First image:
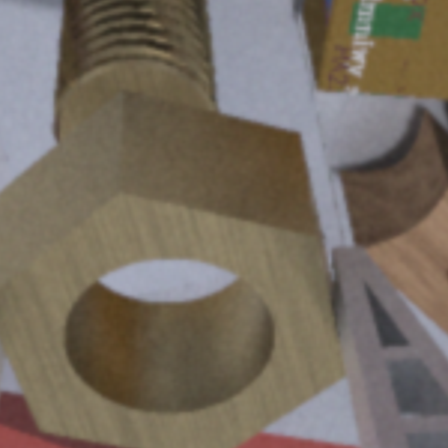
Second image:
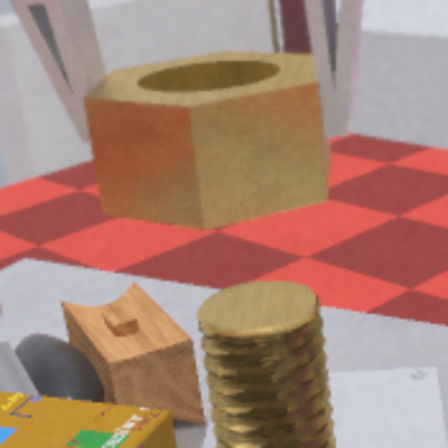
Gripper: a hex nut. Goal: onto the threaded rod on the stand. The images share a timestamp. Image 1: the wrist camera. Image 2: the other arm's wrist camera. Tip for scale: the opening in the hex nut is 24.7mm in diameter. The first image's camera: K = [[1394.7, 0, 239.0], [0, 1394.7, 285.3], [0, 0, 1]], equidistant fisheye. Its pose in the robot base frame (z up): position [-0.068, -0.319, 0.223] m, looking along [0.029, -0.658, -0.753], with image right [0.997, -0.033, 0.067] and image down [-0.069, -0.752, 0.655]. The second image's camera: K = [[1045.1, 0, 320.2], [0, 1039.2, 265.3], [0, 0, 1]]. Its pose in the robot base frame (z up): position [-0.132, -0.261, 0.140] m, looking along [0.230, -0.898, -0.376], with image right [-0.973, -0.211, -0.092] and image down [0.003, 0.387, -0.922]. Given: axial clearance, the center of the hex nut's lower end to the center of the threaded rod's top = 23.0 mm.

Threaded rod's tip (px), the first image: (136, 132)
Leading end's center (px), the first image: (167, 230)
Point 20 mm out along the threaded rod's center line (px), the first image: (137, 220)
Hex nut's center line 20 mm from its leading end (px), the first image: (169, 338)
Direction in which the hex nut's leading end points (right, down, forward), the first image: [-0.05, -0.66, 0.75]
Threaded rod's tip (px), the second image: (258, 303)
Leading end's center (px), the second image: (222, 187)
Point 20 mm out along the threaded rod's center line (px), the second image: (245, 202)
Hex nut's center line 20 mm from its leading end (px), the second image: (209, 77)
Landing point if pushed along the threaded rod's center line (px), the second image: (238, 304)
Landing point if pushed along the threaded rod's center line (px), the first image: (163, 127)
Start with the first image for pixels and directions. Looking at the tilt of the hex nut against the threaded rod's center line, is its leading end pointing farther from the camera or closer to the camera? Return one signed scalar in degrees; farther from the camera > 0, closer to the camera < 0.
0
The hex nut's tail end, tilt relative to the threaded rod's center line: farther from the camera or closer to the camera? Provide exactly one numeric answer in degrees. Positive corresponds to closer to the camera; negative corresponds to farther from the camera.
0
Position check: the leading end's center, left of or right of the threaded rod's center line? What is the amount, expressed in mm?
Right, 3.8 mm
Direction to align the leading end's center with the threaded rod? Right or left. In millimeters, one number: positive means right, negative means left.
-3.8
